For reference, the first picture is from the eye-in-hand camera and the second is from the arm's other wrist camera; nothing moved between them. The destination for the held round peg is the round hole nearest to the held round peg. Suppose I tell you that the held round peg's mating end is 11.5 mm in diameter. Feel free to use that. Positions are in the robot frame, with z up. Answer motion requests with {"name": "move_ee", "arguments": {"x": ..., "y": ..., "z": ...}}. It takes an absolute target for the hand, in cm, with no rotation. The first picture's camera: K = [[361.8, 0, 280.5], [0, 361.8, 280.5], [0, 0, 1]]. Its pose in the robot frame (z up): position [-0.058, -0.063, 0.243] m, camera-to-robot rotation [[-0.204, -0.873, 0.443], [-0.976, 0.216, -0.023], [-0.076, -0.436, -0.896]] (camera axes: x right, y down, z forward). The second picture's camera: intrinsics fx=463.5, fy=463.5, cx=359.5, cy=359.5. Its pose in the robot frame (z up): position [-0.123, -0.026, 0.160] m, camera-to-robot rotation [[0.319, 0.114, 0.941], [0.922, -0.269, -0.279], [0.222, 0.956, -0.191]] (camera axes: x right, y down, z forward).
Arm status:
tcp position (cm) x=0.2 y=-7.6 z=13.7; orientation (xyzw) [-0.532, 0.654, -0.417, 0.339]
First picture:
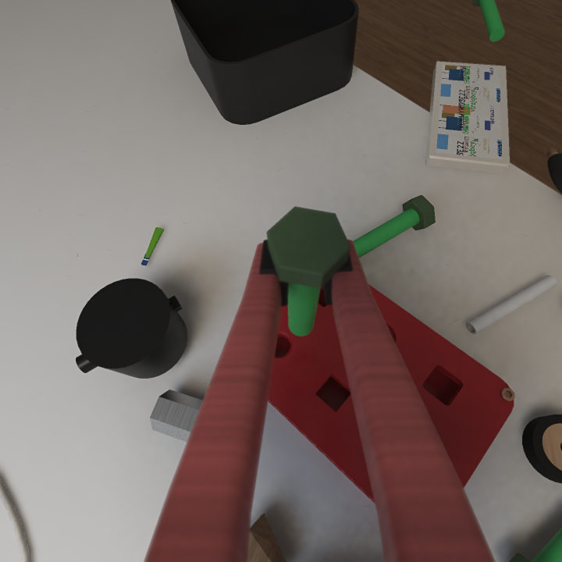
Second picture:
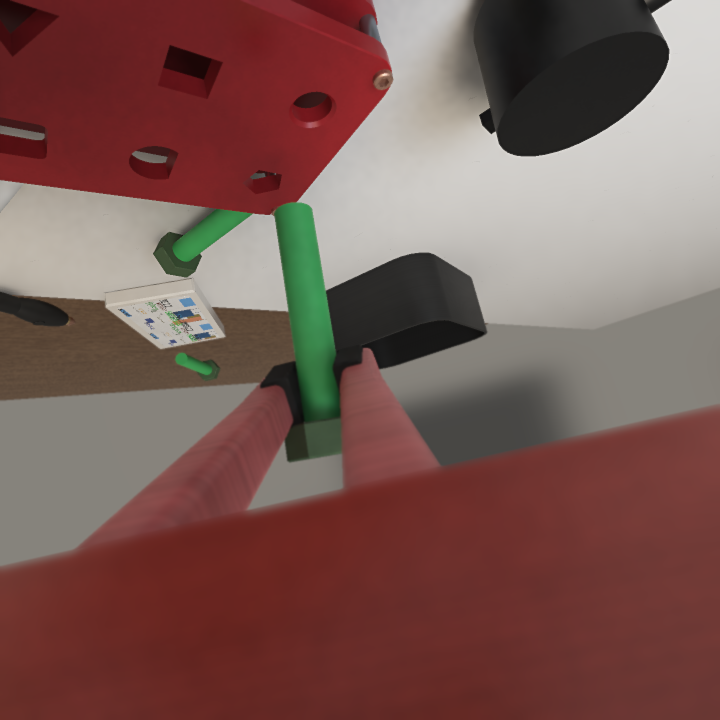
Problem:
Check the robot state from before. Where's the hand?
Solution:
x=0.2 y=-7.6 z=13.7
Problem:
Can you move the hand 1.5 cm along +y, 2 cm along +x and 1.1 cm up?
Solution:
{"name": "move_ee", "arguments": {"x": 2.2, "y": -6.1, "z": 14.8}}
